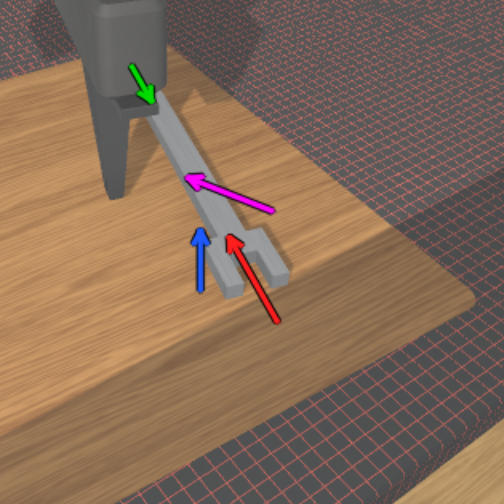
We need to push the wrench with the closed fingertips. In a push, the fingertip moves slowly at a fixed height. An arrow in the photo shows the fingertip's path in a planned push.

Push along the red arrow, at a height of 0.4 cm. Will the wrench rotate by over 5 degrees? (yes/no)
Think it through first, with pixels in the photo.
The push goes from (277, 321) to (229, 237).
In the photo, it goes mostly up.
The center of mass is at (200, 186).
The push's line passes through the center of mass.
Pushing up, through the center of mass, slides it with almost no turn.
Answer: no
